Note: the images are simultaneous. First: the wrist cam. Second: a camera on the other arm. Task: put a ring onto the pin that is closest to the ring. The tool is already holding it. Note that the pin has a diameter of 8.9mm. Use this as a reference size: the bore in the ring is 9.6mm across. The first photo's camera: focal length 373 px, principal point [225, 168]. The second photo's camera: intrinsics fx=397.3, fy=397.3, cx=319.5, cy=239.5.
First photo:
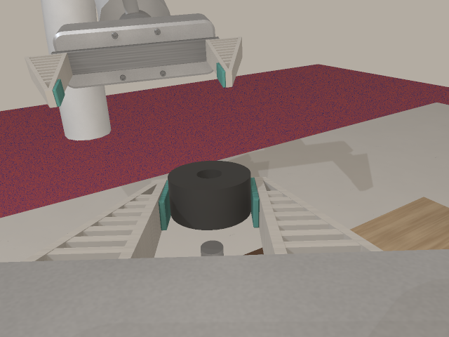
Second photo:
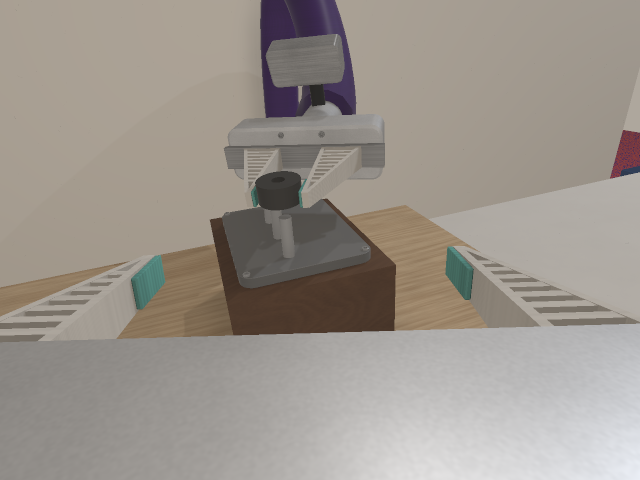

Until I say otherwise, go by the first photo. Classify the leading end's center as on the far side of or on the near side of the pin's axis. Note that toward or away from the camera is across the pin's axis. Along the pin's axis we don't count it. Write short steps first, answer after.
The first photo: leading end at [211, 210], pin at [211, 247]
The second photo: leading end at [281, 200], pin at [284, 216]
Let g be the gap along the axis, d the offset away from the first photo's camera, and s the offset to the right in the first photo
s ≈ 0.4 mm
In the first photo it looks 13.6 mm out along the axis: 0.8 g + 0.6 d = 13.6
In the second photo it looks 11.6 mm out along the axis: 0.92 g - 0.37 d + 0.1 s = 11.6
Solving: g = 14.1 mm, d = 3.8 mm
Answer: far side
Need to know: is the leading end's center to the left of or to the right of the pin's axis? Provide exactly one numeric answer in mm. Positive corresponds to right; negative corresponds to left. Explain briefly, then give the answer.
Leading end at [211, 210], pin at [211, 247]
Gap along the axis ≈ 14.0 mm
Pushed straight on, it lands at [212, 241]
Its miss has a component of 1.0 px right
Scale that way ≈ 2.54 px/mm
Offset = 1.0 / 2.54 = 0.4 mm
Answer: 0.4
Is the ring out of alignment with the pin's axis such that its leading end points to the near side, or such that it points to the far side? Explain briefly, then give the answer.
If it were straight, the ring would be seen about 59° from end-on
It's seen about 64° from end-on
Its top leans 64 - 59 = 5° to the far side, so its leading end points to the near side
Answer: near side
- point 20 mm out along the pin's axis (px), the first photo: [209, 202]
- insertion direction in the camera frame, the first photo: [0.03, 0.91, 0.42]
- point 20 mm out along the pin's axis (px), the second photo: [281, 190]
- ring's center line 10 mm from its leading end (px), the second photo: [279, 186]
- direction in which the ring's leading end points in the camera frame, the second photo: [0.08, 0.85, 0.52]
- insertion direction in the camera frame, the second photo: [0.07, 0.89, 0.44]
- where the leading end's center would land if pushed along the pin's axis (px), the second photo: [283, 219]
